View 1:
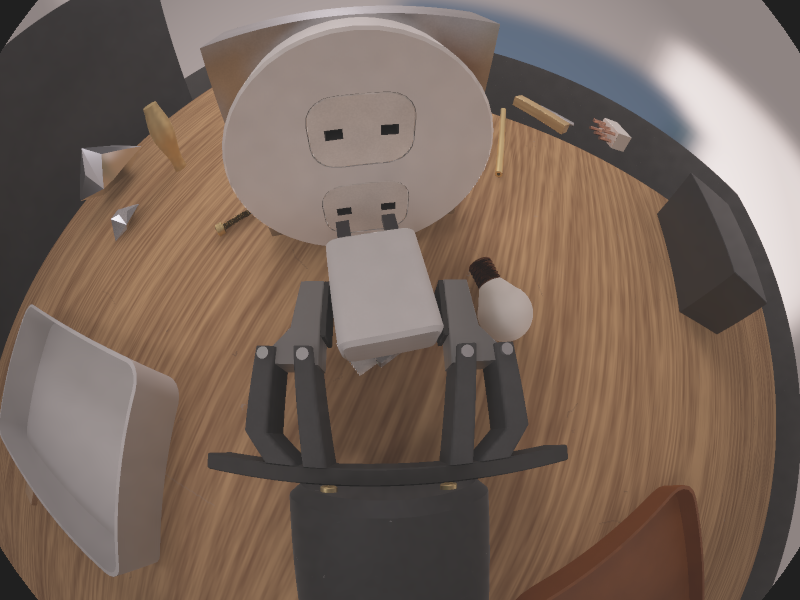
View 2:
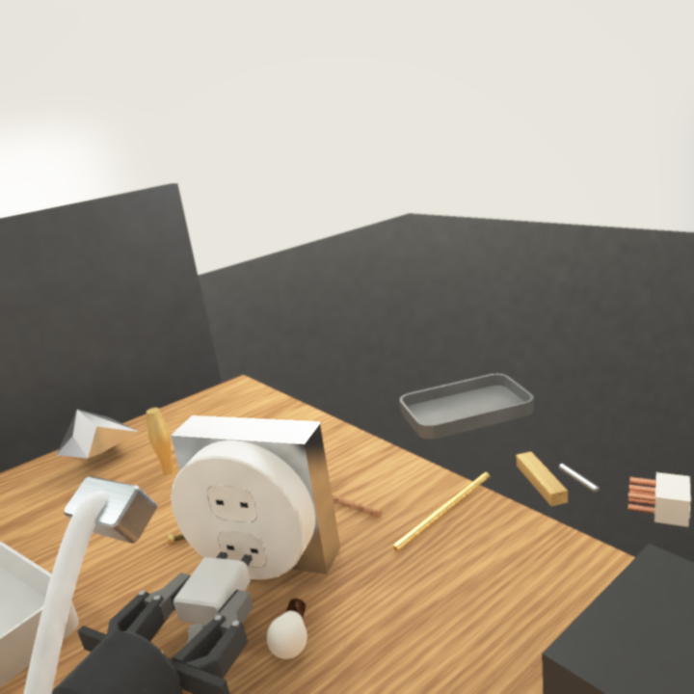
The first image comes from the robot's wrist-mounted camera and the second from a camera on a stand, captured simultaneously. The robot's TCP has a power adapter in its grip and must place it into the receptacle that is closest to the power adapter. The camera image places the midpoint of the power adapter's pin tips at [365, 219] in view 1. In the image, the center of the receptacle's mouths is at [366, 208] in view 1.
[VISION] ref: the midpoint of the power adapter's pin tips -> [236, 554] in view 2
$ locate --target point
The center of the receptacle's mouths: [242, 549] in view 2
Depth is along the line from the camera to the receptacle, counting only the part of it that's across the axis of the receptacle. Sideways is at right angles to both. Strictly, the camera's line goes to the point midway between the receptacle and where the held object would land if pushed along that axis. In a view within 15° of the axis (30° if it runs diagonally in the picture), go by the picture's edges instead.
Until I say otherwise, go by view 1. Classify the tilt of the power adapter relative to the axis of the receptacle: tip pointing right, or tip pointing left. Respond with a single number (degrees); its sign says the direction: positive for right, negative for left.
-2
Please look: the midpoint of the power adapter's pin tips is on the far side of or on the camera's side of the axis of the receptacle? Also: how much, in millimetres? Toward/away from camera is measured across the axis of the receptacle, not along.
Camera's side, 0.4 mm
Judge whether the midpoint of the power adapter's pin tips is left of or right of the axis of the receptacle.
Left
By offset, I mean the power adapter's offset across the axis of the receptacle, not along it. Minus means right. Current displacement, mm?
1.3 mm
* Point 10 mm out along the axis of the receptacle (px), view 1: [368, 223]
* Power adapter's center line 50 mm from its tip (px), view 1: [384, 313]
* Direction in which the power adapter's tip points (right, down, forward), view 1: [-0.21, -0.88, 0.43]
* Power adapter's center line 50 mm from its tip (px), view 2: [206, 599]
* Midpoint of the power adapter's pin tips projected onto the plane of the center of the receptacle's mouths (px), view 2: [240, 548]
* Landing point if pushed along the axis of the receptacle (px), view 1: [363, 208]
